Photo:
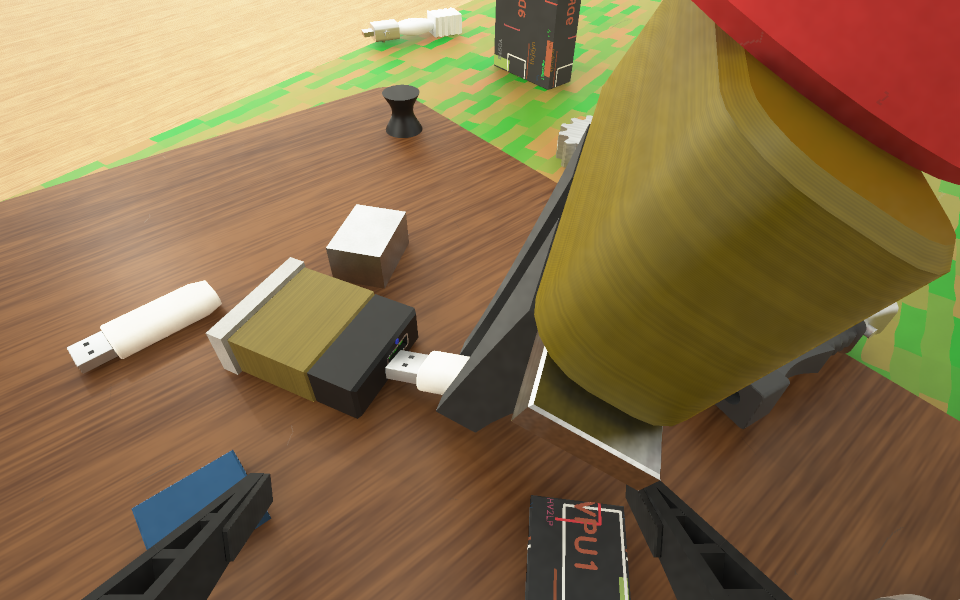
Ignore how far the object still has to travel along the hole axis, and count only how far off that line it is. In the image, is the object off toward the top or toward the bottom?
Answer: Bottom
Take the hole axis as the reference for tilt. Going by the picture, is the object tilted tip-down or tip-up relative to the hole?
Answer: tip-down
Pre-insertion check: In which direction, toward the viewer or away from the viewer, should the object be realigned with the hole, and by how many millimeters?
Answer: Away from the viewer, 4.8 mm
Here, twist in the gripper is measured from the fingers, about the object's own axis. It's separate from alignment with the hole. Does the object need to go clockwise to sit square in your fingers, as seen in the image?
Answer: No
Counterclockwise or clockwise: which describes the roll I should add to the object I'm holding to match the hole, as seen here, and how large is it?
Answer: Counterclockwise, 18°.
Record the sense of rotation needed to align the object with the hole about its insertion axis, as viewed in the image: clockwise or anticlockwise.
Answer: anticlockwise
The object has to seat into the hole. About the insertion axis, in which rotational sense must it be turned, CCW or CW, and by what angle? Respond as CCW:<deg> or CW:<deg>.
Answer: CCW:18
